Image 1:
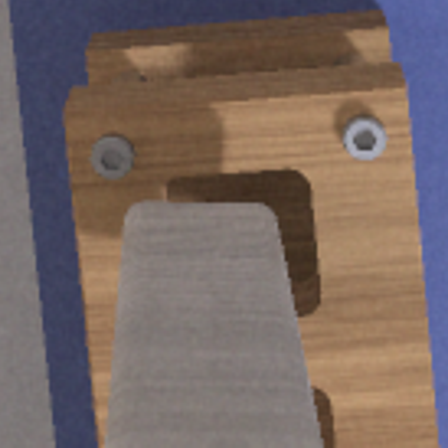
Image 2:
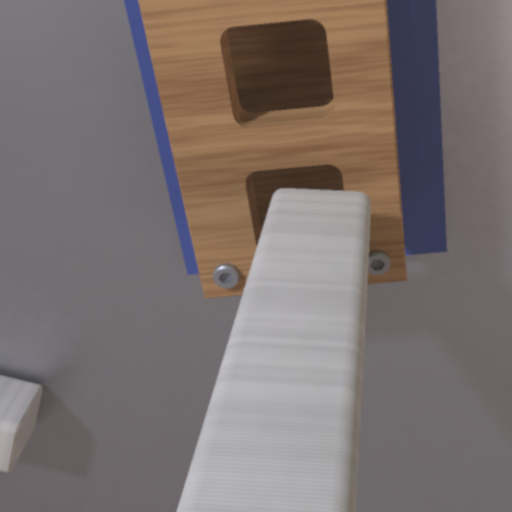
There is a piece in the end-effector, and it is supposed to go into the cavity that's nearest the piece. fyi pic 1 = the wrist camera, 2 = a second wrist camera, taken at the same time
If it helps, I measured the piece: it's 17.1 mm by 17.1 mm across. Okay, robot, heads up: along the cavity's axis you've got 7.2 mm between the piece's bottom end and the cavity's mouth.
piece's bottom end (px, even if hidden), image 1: (199, 277)
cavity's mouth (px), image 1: (240, 247)
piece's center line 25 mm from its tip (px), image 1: (205, 400)
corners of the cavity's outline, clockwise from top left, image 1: (157, 178), (309, 167), (323, 315), (172, 326)
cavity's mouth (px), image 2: (298, 211)
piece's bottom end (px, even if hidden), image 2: (321, 230)
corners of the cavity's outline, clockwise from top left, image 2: (243, 172), (340, 163), (350, 247), (258, 256)
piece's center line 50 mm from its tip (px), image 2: (281, 470)
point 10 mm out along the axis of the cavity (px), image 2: (295, 238)
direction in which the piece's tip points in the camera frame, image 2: [0.06, -0.48, 0.88]
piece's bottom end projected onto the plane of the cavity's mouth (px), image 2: (322, 211)
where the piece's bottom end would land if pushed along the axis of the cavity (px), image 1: (201, 245)

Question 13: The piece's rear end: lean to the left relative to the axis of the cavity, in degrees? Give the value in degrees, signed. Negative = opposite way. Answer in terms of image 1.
-3.6

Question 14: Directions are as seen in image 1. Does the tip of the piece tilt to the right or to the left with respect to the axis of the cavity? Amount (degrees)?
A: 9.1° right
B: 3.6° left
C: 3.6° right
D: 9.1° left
B

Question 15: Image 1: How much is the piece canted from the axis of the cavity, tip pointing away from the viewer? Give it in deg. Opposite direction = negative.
3.9

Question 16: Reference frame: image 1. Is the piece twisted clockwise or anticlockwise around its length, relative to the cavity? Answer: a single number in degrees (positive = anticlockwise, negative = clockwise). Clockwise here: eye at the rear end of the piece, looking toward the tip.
-6.8

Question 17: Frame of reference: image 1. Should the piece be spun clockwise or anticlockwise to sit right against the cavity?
anticlockwise

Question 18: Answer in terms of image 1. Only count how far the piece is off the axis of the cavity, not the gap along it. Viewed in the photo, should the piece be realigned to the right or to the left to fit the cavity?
Right

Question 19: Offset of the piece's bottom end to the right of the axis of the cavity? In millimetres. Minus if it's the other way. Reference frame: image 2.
4.5

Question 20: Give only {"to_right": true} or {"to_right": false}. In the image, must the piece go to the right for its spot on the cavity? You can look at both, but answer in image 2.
{"to_right": false}
